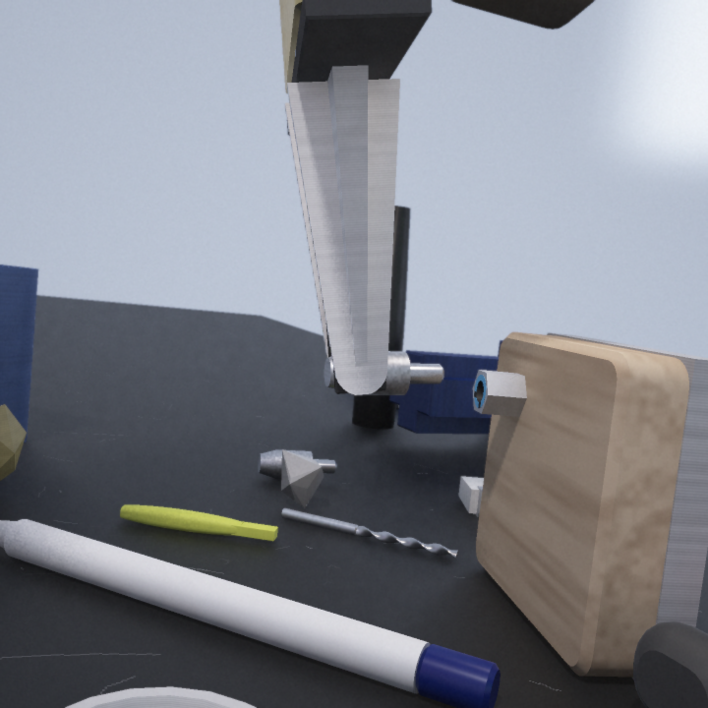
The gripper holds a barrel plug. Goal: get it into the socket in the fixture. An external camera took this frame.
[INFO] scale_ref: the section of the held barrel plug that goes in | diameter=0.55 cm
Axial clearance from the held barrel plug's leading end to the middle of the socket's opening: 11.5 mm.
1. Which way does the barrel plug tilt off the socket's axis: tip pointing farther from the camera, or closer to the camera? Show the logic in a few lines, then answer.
If it were straight, the barrel plug would be seen about 74° from end-on
It's seen about 68° from end-on
Its back end leans 74 - 68 = 6° closer to the camera, so its tip points farther from the camera
Answer: Farther
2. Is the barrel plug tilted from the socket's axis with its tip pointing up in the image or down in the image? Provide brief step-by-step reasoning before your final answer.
Tip at [441, 374]
30 mm back along its center line: [334, 372]
If it were straight, that would be at [332, 364]
The difference has a component of 7.8 px down in the image
At about 3.79 px/mm, that's 7.8 / 3.79 = 2.1 mm
Its back end leans asin(2.1 / 30) = 4° that way, so its tip points up in the image
Answer: Up
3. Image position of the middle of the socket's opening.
[480, 391]
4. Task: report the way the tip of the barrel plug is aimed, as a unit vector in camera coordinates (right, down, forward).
[0.96, 0.02, 0.27]
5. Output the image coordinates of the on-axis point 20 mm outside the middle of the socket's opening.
[409, 385]
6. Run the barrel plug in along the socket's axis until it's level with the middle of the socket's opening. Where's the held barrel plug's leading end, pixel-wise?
[481, 377]
